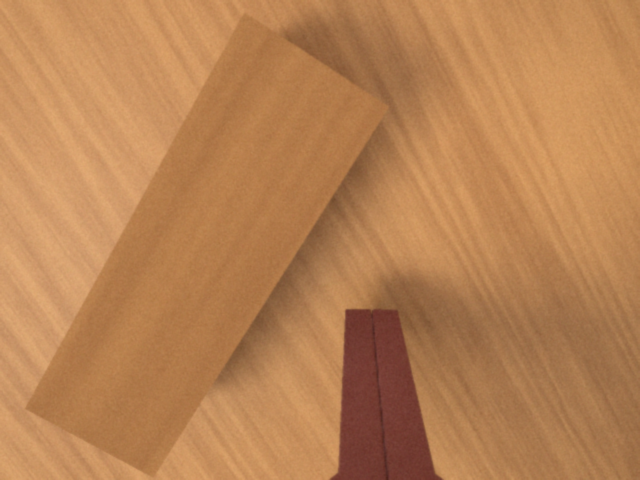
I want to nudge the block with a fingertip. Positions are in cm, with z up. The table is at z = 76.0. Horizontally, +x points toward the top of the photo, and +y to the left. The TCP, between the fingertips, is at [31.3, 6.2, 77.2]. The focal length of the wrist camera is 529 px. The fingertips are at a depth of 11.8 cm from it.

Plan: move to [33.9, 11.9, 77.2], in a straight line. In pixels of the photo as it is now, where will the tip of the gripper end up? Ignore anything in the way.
[109, 223]

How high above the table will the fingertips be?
1.2 cm

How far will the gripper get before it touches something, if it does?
About 1.8 cm
